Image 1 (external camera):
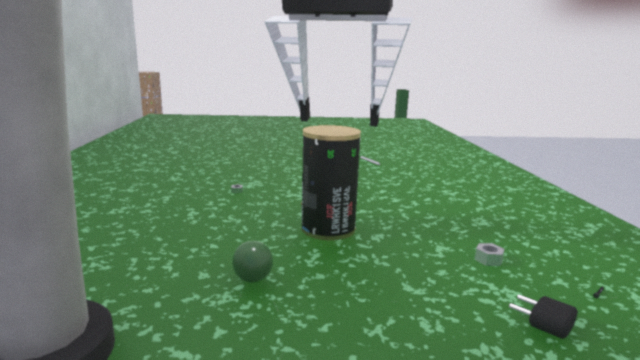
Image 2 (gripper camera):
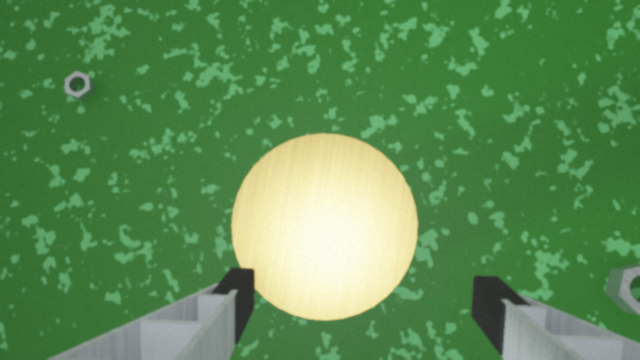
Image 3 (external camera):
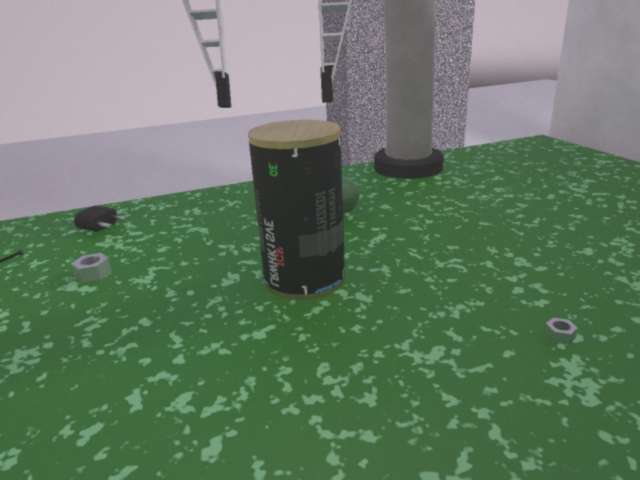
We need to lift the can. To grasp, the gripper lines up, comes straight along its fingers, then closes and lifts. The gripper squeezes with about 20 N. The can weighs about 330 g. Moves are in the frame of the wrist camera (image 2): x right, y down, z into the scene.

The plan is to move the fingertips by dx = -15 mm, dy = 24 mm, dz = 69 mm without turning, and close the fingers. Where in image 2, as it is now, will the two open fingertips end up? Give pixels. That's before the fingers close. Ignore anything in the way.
[245, 303] and [390, 309]

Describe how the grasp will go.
It slips out as the fingers close.

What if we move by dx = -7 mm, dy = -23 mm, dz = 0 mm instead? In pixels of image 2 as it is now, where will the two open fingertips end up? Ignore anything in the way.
[233, 217] and [449, 223]

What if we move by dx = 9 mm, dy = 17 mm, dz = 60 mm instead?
[293, 292] and [445, 298]
